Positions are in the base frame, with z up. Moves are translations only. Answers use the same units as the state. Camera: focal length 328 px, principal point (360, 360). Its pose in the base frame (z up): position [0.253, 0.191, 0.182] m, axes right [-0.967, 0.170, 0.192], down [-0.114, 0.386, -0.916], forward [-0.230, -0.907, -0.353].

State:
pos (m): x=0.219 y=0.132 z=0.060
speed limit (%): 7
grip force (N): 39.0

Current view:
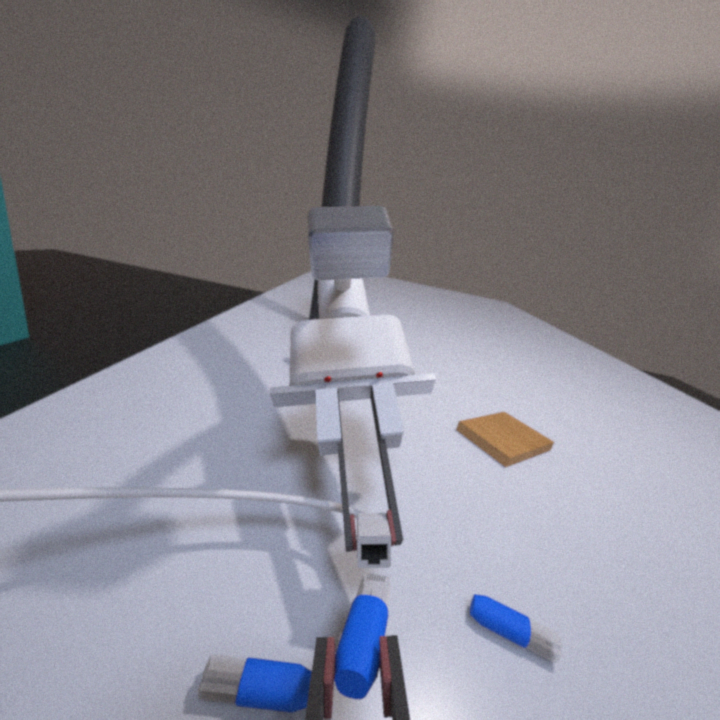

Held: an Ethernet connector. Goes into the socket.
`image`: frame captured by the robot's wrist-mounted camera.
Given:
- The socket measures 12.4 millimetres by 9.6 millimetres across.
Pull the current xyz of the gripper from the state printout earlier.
x=0.219 y=0.132 z=0.060

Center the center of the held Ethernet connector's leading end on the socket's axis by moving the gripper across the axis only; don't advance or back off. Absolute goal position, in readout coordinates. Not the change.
x=0.220 y=0.130 z=0.065
